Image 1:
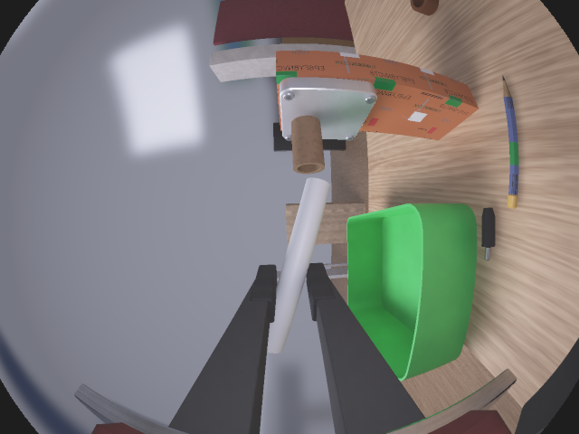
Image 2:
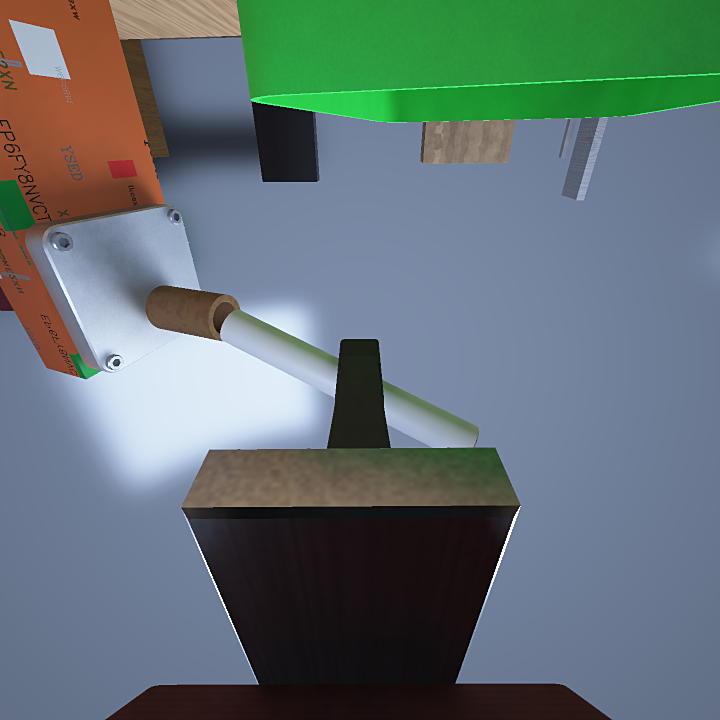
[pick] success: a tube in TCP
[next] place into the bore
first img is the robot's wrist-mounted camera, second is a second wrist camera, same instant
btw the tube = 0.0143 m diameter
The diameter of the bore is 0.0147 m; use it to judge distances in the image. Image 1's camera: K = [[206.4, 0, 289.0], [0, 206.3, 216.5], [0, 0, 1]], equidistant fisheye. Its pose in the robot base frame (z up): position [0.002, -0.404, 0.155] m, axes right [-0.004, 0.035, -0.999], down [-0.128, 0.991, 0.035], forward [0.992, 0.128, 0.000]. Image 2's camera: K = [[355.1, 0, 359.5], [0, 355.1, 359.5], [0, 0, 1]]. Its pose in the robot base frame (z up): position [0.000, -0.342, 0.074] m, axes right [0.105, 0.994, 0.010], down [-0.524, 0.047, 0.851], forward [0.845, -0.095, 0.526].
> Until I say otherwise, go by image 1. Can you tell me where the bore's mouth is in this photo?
(309, 168)
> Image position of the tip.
(318, 182)
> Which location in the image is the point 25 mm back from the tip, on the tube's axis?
(307, 223)
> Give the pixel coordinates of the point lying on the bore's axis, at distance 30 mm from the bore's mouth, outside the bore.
(311, 213)
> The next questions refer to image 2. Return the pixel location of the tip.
(232, 325)
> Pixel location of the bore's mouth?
(225, 318)
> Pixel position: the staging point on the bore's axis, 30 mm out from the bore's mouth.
(283, 328)
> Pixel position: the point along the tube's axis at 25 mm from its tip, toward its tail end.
(285, 352)
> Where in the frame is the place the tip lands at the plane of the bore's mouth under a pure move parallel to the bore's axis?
(205, 320)
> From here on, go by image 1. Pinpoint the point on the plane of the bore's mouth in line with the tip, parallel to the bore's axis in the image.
(316, 161)
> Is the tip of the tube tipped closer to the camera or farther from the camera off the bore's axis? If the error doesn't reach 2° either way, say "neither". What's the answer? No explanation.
Farther
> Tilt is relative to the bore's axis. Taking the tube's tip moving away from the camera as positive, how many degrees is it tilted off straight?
3°
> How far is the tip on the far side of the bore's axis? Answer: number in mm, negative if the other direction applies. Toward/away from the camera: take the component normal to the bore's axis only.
-10.7
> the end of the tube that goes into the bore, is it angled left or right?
right
